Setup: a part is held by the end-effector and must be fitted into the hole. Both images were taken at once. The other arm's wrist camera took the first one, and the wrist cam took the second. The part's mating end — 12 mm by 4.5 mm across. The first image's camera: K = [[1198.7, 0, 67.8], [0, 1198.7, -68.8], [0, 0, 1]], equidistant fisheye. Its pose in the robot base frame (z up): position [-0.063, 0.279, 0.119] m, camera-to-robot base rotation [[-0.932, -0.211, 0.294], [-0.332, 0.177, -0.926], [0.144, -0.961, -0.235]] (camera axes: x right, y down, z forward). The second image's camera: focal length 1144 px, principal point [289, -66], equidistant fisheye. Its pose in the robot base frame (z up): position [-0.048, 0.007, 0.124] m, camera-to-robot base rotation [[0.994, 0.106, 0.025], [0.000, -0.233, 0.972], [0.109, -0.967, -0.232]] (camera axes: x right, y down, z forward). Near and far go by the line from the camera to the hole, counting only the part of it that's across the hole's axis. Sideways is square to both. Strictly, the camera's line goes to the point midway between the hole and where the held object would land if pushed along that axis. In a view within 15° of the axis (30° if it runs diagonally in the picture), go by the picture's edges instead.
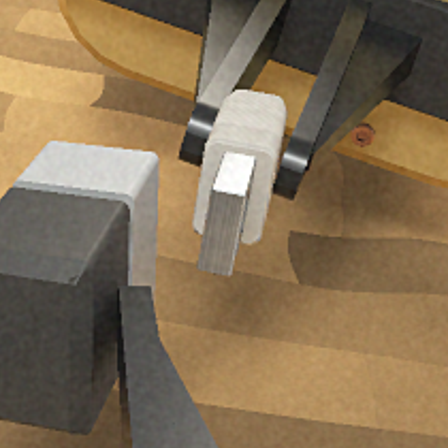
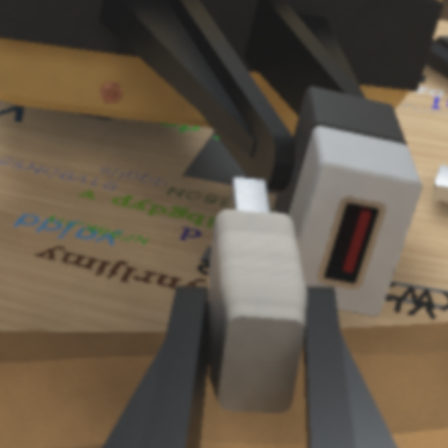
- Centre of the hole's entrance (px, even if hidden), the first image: [101, 224]
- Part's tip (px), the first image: [220, 233]
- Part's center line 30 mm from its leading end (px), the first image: [248, 143]
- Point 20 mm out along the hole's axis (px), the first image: [139, 164]
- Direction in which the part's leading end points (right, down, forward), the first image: [-0.25, 0.21, -0.94]
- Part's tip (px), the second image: [243, 218]
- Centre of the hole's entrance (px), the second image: [351, 243]
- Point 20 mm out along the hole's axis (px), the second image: [366, 319]
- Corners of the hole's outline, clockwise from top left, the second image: [346, 201], [380, 208], [355, 284], [322, 278]
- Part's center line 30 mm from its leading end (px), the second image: [257, 339]
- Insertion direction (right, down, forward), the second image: [-0.05, -0.22, 0.98]
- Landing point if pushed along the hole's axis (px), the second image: [243, 217]
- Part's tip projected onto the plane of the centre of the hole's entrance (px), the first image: [220, 234]

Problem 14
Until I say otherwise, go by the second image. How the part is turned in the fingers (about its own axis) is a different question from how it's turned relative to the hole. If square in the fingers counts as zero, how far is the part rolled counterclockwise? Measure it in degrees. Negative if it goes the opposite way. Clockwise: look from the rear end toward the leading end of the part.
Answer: -8

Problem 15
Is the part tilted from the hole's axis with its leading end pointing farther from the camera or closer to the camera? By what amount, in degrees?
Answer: Closer, 1°

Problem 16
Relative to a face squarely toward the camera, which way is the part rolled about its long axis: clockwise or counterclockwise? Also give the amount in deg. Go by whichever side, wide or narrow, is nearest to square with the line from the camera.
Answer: Clockwise, 12°

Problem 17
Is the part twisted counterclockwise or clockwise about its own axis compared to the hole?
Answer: Counterclockwise

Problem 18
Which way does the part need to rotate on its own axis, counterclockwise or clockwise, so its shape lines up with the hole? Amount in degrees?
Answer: Clockwise, 7°

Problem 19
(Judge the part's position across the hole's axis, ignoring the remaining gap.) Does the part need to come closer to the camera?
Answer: No.

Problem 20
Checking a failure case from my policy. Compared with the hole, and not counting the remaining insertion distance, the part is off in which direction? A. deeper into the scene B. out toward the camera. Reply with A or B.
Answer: B

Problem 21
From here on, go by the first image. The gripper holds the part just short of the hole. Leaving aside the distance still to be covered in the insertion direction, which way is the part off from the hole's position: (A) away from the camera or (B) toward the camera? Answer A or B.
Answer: B

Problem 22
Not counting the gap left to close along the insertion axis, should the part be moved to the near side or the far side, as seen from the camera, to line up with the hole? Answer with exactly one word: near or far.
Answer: far
